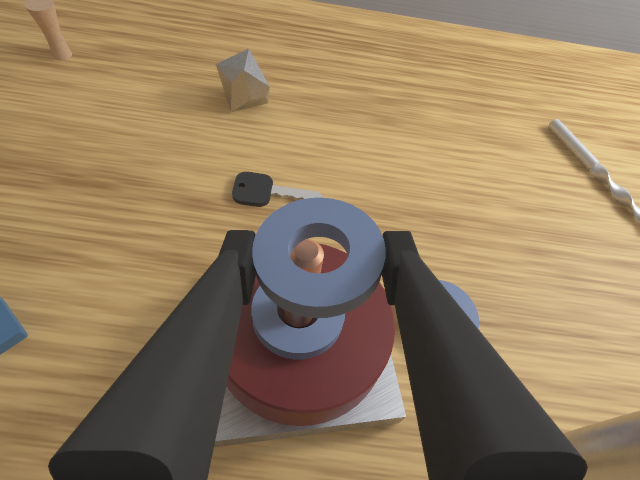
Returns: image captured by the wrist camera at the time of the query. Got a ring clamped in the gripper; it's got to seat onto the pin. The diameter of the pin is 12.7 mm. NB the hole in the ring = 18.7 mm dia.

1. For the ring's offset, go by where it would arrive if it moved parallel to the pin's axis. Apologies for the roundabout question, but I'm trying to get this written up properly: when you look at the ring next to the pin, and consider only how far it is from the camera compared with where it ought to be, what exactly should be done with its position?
Move it farther from the camera
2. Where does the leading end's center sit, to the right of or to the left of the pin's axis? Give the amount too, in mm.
Right, 4.7 mm
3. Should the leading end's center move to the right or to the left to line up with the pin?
Left
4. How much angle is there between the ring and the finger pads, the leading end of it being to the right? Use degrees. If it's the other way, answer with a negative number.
0
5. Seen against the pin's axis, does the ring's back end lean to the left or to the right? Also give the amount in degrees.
Left, 5°
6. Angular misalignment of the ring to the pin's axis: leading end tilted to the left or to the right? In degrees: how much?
Right, 5°
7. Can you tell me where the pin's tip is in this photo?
(306, 250)
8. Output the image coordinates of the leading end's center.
(318, 260)
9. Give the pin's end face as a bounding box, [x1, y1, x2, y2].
[293, 240, 318, 260]
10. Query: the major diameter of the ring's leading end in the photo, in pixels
127 px
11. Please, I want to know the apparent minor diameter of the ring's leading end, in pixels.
106 px
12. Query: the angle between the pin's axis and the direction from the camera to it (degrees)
35°
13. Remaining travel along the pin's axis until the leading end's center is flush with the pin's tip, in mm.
9.2 mm
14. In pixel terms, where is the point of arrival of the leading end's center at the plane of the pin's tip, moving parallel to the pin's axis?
(316, 275)
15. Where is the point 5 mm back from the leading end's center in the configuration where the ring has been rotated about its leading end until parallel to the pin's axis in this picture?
(320, 251)
